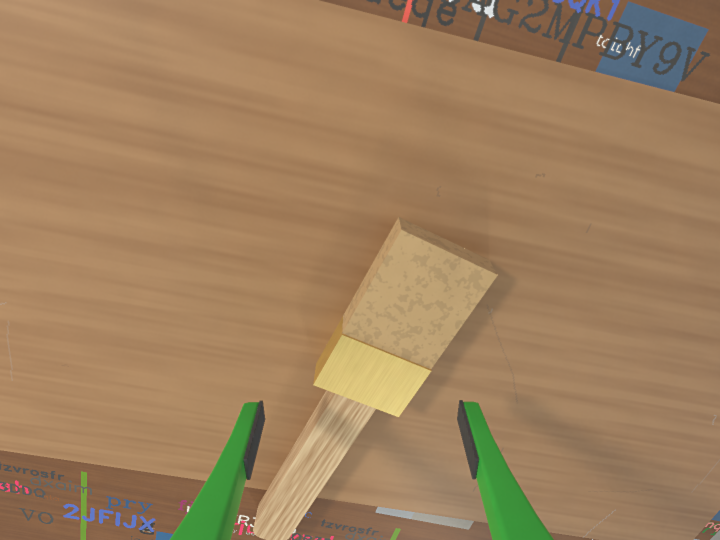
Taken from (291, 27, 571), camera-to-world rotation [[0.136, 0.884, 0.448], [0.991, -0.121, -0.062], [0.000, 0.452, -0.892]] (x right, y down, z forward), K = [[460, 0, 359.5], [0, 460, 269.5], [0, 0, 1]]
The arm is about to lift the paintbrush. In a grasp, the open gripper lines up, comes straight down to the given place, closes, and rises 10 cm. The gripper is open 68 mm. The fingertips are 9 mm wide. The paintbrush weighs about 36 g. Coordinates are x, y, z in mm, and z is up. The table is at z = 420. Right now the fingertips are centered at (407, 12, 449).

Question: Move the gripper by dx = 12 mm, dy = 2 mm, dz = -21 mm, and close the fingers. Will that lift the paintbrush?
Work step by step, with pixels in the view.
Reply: Open fingertips: (285, 393) and (453, 392)
Their height above the table: 8 mm
Way in: clear.
The fingers overlap it by 5 mm from their tips.
Width at the pads: 34 mm
Once gripped, the pads press on it about 20° from head-on.
Weight: about 36 g
Center of mass: (356, 390), 5 mm horizontally from the middle of where it's gripped
The pads can hold that.
Answer: Yes
